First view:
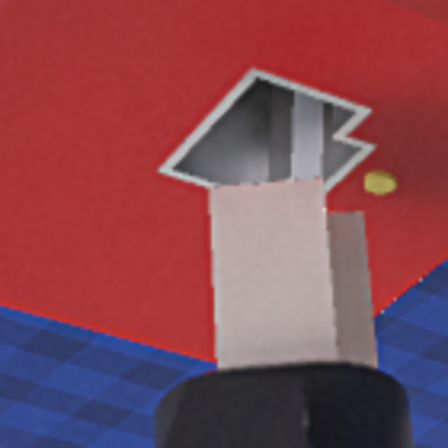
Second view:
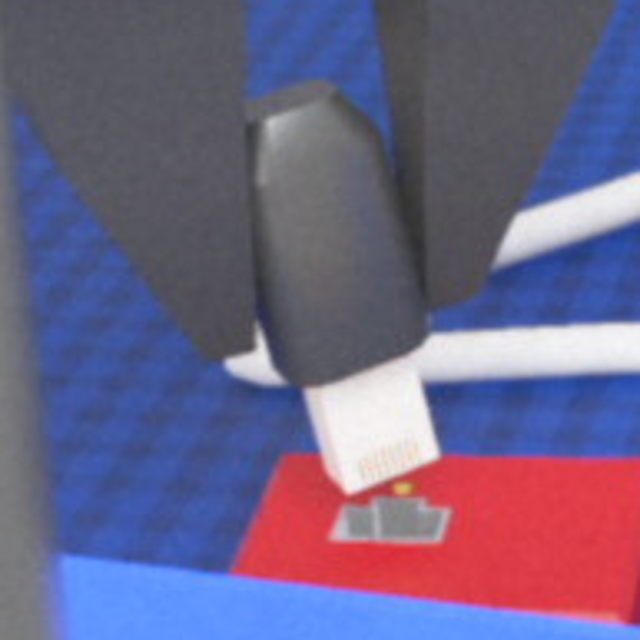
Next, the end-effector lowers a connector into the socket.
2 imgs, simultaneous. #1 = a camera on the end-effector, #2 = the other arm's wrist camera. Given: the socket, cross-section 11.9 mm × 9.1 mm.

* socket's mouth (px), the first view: (262, 140)
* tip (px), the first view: (273, 242)
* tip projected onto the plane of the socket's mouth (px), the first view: (277, 141)

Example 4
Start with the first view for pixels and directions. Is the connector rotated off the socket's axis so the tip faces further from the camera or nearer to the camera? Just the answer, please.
further

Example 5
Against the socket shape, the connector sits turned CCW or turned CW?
CCW

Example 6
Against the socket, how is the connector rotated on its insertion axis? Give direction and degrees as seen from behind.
Anticlockwise 32°
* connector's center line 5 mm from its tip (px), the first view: (278, 307)

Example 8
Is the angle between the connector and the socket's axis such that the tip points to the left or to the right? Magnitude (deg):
left, 5°

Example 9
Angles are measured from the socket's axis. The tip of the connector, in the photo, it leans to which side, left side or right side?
left
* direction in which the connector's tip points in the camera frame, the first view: [-0.10, -0.83, 0.55]
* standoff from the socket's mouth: 7 mm
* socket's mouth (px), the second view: (390, 524)
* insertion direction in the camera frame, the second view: [0.09, 0.87, 0.49]
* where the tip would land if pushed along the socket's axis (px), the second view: (387, 520)
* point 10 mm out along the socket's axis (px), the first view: (256, 281)
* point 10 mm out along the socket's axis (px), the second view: (384, 449)
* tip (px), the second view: (383, 467)
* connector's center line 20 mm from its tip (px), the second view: (341, 313)
